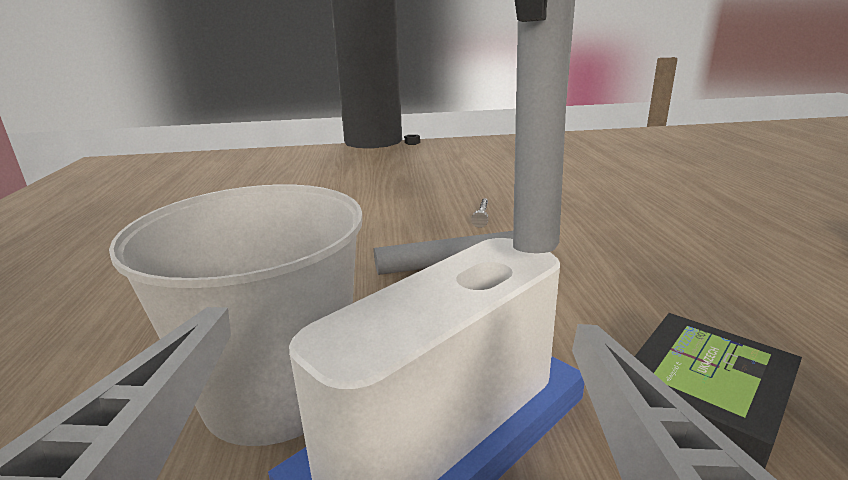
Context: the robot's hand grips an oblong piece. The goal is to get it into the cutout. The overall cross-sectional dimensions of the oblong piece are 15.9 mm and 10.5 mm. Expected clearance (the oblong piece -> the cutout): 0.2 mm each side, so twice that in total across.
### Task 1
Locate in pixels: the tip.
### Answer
(536, 243)
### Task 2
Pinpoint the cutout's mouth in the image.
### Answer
(484, 275)
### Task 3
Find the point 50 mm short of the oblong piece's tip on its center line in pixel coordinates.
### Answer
(543, 34)
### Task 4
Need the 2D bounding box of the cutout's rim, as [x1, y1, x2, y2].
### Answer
[456, 262, 512, 290]
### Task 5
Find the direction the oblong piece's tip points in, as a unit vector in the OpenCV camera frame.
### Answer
[0.03, 0.96, 0.28]
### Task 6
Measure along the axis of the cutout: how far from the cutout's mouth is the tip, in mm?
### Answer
7.0 mm
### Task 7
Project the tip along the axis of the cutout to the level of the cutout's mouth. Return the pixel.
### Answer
(534, 268)
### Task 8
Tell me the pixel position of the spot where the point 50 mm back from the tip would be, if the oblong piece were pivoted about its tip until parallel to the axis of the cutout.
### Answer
(551, 33)
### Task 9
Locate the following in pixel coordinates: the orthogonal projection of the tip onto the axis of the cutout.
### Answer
(485, 250)
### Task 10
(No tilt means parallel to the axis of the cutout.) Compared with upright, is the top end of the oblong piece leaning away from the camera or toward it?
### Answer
away
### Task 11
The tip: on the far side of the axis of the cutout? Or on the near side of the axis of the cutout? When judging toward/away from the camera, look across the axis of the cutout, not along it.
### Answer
far side
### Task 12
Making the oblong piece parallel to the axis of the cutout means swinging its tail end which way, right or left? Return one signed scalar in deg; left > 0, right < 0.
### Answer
-1
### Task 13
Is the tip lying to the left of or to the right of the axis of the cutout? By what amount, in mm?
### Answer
right, 12.7 mm
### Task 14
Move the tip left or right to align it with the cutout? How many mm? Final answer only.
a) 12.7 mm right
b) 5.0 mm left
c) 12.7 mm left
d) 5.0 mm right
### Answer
c
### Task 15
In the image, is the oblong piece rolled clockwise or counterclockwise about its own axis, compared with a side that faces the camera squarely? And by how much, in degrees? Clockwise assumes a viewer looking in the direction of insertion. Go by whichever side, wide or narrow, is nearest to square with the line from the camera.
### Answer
clockwise, 12°
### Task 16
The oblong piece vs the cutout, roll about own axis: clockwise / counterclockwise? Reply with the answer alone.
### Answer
counterclockwise
